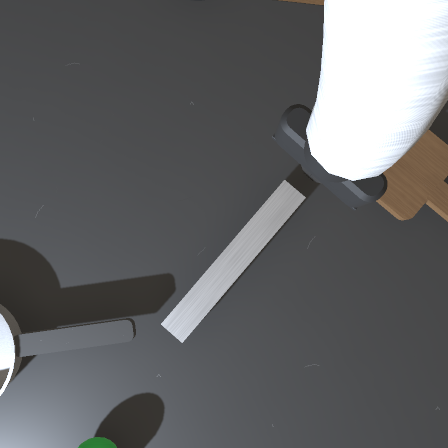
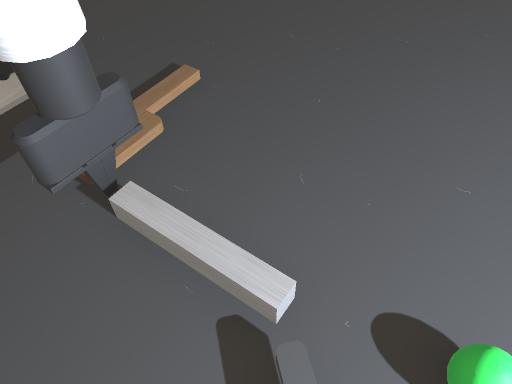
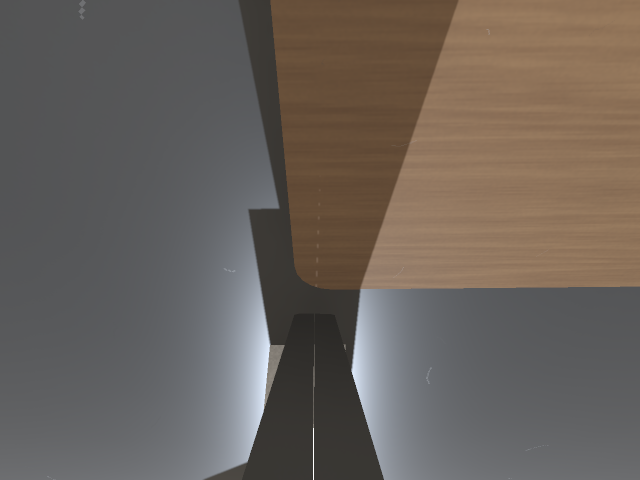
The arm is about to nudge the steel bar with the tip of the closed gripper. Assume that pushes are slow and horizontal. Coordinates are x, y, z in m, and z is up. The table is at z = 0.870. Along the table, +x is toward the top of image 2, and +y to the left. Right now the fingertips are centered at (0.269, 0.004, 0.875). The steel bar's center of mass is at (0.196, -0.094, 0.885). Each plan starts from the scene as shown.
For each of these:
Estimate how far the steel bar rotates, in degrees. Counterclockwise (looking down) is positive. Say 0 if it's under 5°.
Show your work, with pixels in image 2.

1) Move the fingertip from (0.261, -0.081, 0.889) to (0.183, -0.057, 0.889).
Center of mass: (196, 245)
Path: (189, 188) to (152, 256)
Looking along the push, its line passes 0.032 m right of the center of mass.
Pushing on the right turns it counterclockwise.
Answer: 30

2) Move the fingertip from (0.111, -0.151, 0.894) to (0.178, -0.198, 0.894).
Center of mass: (196, 245)
Path: (258, 334) to (313, 256)
Looking along the push, its line passes 0.095 m right of the center of mass.
Pushing on the right turns it counterclockwise.
Answer: 25
